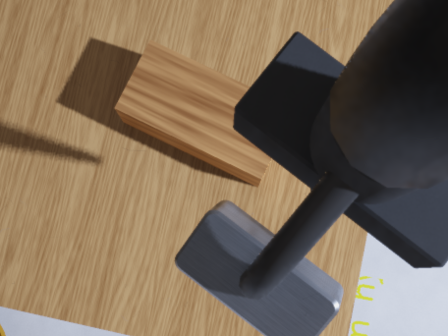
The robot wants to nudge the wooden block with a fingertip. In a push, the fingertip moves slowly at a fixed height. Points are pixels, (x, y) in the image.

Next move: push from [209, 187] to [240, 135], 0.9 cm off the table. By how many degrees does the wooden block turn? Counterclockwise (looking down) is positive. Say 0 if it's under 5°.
26
